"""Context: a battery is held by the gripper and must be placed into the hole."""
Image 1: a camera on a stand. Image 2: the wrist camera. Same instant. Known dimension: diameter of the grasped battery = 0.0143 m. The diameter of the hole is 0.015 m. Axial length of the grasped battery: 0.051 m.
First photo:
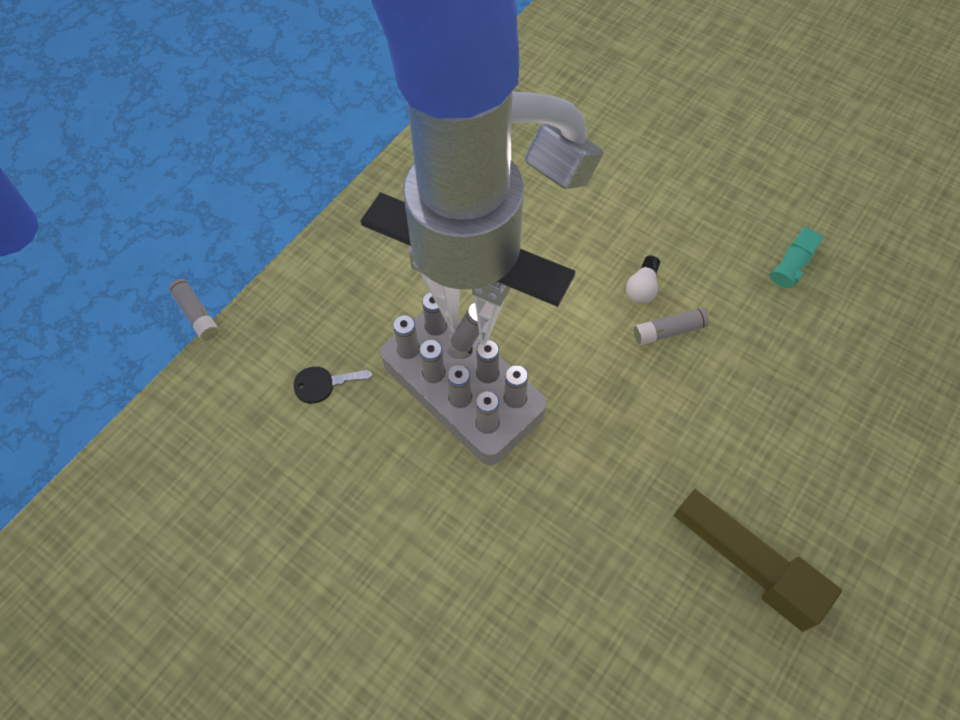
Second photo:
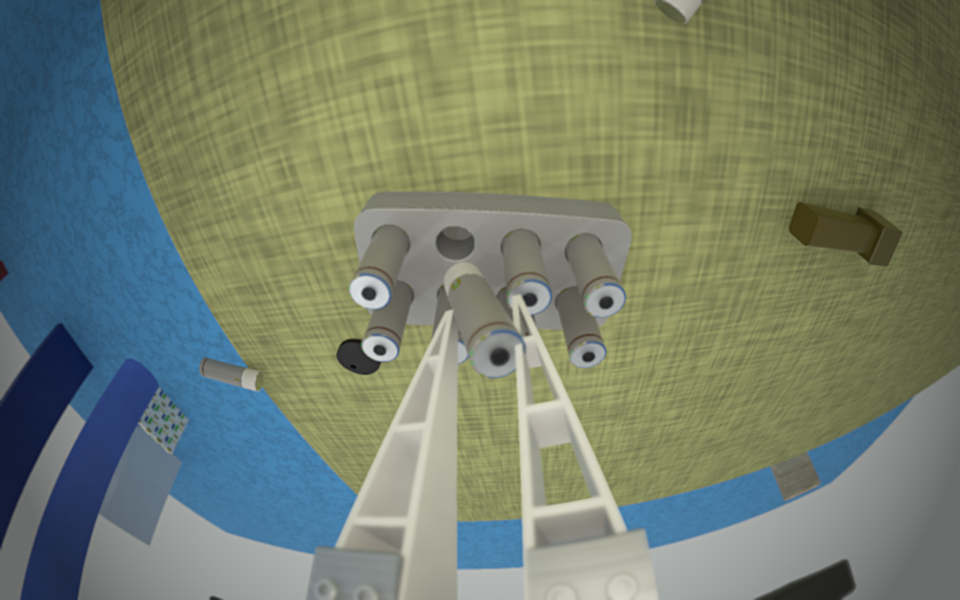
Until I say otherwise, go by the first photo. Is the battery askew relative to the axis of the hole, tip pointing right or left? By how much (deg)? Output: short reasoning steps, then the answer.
Tip at (456, 349)
30 mm back along its center line: (469, 327)
If it were straight, that would be at (454, 326)
The difference has a component of 14.9 px right
At about 1.6 px/mm, that's 14.9 / 1.6 = 9.3 mm
Its tail end leans asin(9.3 / 30) = 18° that way, so its tip points left
Answer: Left, 18°
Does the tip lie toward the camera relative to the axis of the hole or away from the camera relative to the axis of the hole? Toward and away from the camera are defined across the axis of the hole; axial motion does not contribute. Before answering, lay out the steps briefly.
The first photo: tip at (456, 349), hole at (461, 348)
The second photo: tip at (463, 280), hole at (455, 244)
Let g be the gap along the axis, d the offset away from the first photo's camera, and s the offset to the right in the first photo
s ≈ -3.2 mm
In the first photo it looks -0.4 mm out along the axis: 0.48 g + 0.88 d + 0.01 s = -0.4
In the second photo it looks 12.7 mm out along the axis: 0.49 g - 0.48 d - 0.73 s = 12.7
Solving: g = 13.5 mm, d = -7.8 mm
Answer: Toward
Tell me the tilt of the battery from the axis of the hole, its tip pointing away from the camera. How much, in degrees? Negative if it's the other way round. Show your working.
Tip at (456, 349)
30 mm back along its center line: (469, 327)
If it were straight, that would be at (454, 326)
The difference has a component of 0.9 px toward the camera
At about 1.39 px/mm, that's 0.9 / 1.39 = 0.6 mm
Its tail end leans asin(0.6 / 30) = 1° that way, so its tip points away from the camera
Answer: 1
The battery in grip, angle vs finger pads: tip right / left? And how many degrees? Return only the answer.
Left, 16°
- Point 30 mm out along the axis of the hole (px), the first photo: (460, 326)
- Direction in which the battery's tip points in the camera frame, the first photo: [-0.30, 0.44, 0.85]
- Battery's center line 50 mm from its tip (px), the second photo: (499, 355)
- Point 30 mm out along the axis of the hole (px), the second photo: (448, 290)
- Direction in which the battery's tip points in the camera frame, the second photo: [-0.23, -0.41, 0.88]
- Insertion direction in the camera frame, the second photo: [0.00, -0.61, 0.79]
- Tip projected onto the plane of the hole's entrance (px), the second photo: (464, 261)
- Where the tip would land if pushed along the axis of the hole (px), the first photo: (457, 359)
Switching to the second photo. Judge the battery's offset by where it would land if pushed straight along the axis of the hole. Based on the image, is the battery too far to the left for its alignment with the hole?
No
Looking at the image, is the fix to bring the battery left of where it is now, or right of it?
The fix is to bring it left.
